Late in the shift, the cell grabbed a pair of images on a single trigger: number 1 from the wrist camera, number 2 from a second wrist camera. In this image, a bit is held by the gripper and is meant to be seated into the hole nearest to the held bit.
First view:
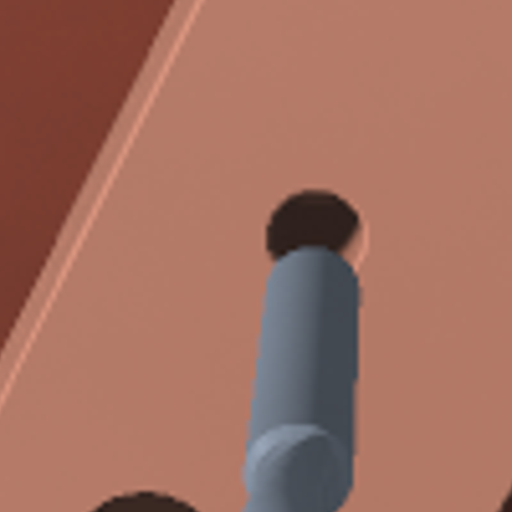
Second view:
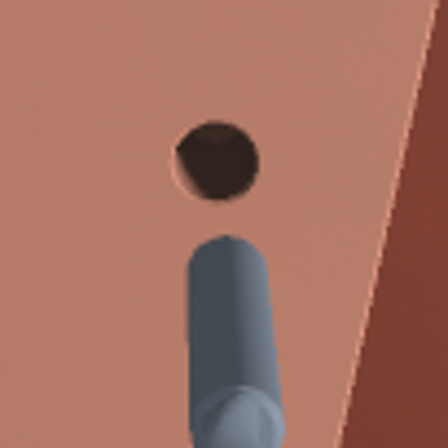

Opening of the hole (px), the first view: (317, 237)
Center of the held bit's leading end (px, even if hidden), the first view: (313, 288)
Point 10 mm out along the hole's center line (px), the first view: (316, 273)
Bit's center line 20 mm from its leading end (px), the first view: (306, 373)
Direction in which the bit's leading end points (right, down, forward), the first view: [0.04, -0.35, 0.94]
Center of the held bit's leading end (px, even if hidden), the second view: (226, 271)
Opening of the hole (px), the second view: (214, 163)
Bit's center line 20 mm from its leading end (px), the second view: (231, 344)
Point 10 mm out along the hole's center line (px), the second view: (214, 191)
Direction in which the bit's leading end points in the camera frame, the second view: [-0.04, -0.35, 0.94]
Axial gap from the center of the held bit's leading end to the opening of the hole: 25 mm
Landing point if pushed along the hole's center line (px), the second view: (225, 195)
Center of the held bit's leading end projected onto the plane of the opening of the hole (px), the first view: (314, 199)
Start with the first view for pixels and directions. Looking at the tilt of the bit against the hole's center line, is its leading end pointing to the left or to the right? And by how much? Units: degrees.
1° right
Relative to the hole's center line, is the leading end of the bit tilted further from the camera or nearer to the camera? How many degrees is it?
0°
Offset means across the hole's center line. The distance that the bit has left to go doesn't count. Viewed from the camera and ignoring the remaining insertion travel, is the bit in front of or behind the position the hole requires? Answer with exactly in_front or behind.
in_front
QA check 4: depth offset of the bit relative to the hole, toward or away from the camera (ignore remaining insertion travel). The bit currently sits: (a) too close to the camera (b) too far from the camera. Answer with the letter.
a
